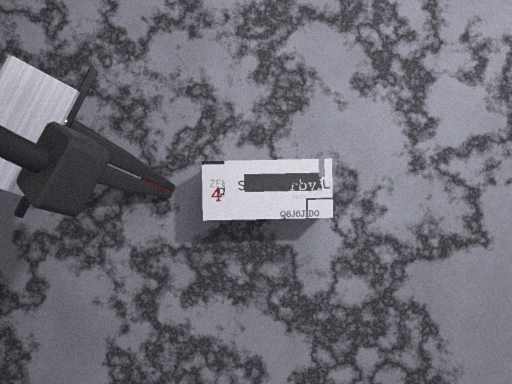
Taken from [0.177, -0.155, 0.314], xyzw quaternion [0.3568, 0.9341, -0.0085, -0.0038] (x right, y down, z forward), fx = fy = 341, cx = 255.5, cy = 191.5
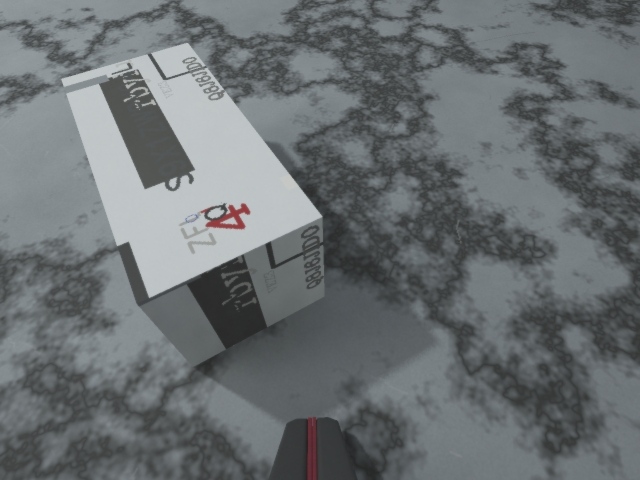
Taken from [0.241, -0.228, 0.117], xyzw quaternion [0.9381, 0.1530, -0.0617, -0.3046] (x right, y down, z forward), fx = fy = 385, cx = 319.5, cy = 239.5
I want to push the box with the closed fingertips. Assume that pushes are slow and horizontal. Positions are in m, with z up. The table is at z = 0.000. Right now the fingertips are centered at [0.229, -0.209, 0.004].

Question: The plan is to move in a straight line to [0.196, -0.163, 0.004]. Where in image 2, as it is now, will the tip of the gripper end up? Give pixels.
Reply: [269, 254]

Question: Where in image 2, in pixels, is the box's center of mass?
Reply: [189, 185]

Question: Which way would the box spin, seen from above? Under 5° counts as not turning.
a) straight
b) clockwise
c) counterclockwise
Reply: c
